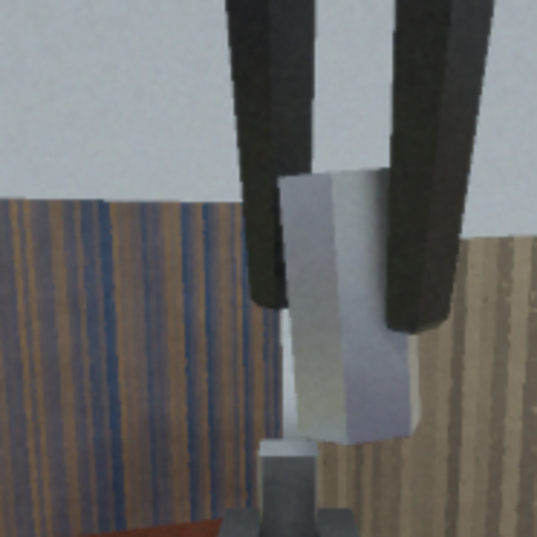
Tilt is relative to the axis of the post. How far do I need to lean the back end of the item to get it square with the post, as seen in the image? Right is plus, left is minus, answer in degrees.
4.4°
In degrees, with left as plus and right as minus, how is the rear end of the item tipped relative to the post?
+4.4°
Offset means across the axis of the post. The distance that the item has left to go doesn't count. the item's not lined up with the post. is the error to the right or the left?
to the right
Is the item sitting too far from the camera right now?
Yes
